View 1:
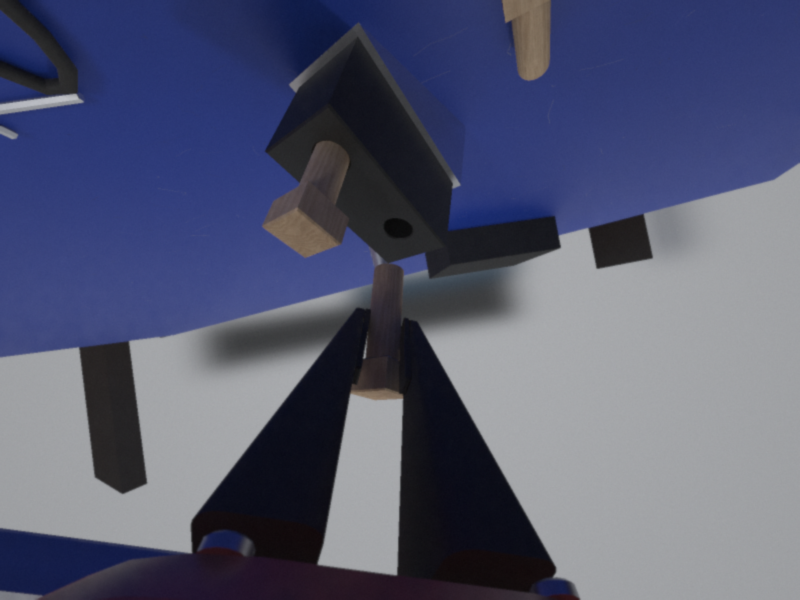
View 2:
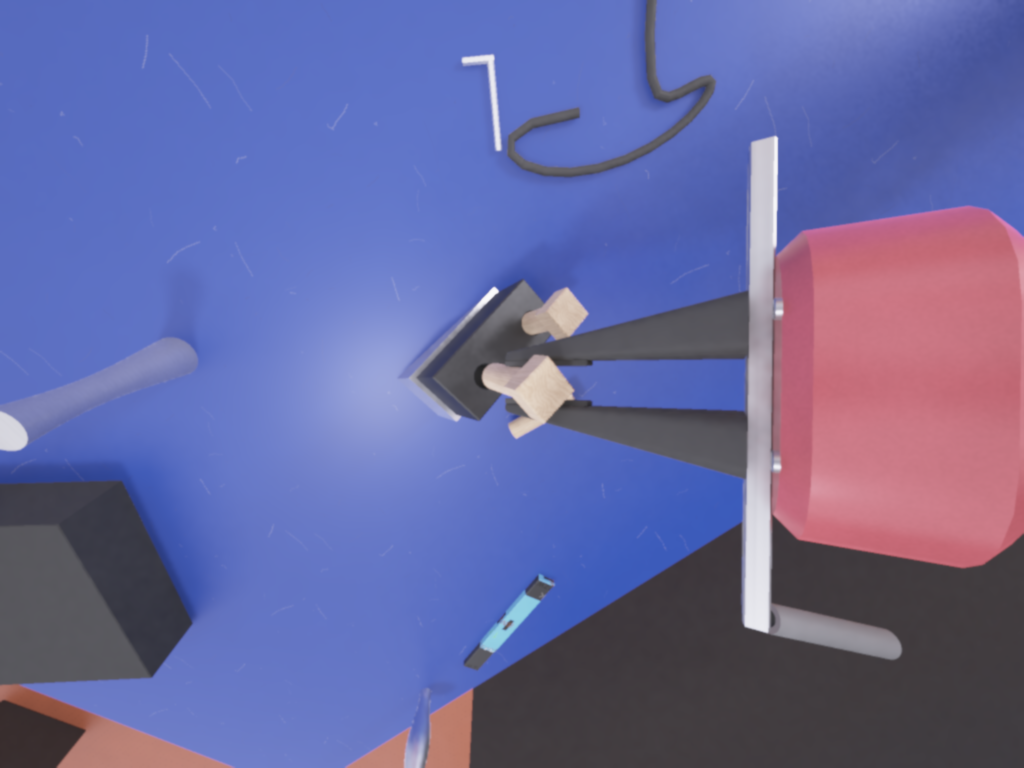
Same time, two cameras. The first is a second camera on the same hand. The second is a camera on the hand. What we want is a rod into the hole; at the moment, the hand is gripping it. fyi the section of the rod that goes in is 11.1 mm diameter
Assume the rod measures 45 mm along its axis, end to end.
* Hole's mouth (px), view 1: (397, 229)
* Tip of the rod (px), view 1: (389, 271)
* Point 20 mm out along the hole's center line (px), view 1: (389, 272)
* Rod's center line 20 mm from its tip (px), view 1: (385, 321)
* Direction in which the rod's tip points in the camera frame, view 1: [0.05, -0.90, 0.44]
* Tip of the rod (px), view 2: (494, 376)
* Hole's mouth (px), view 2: (486, 376)
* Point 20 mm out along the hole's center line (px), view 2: (503, 376)
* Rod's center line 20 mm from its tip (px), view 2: (514, 381)
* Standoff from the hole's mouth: 18 mm
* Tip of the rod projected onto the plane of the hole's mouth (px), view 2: (480, 376)
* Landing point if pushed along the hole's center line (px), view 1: (396, 234)

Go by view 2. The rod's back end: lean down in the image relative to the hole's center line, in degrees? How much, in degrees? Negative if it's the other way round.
6

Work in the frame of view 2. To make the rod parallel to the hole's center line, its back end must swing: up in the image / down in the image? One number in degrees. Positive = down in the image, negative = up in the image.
-6

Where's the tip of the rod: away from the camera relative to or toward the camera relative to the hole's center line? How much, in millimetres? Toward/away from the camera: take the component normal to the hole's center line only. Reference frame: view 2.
Toward, 3 mm

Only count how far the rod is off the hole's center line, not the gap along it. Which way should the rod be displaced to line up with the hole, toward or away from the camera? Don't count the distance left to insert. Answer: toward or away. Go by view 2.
away

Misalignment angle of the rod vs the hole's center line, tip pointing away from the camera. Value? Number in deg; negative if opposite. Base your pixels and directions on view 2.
1
